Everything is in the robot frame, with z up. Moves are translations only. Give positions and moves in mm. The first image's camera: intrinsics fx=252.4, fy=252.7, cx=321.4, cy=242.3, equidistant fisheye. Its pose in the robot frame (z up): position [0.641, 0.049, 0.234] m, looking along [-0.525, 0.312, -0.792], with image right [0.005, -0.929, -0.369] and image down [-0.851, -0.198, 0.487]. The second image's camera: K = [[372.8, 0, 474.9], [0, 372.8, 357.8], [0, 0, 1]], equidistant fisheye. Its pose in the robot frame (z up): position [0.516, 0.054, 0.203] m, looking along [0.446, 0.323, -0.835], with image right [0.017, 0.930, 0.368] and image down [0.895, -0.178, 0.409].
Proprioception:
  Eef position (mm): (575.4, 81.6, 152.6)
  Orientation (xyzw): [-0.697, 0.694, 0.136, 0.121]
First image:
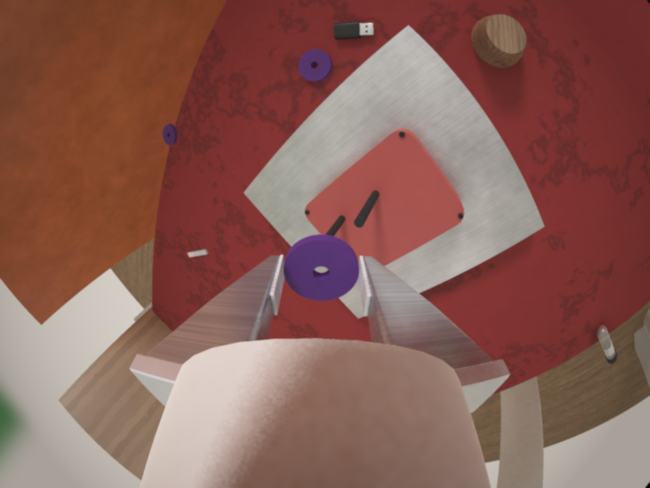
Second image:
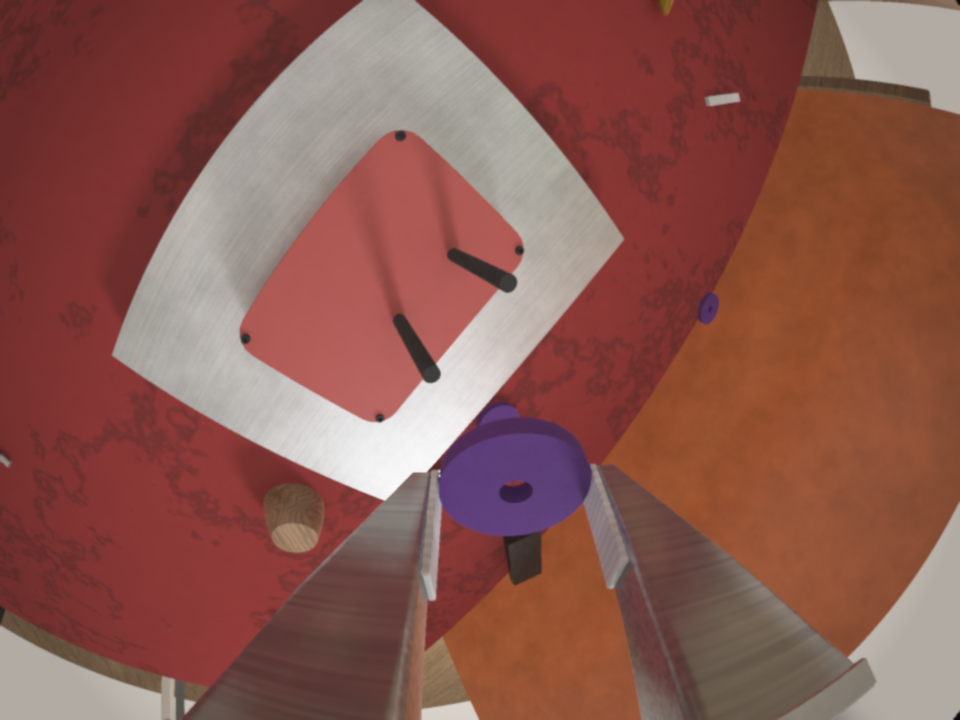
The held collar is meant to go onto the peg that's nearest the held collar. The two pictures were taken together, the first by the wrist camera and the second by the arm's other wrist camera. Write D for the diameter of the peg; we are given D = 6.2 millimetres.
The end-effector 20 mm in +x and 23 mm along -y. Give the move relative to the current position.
(20.0, -23.0, 0.0)
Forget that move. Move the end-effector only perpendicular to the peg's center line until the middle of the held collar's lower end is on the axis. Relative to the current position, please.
(-1.1, -4.5, 0.0)
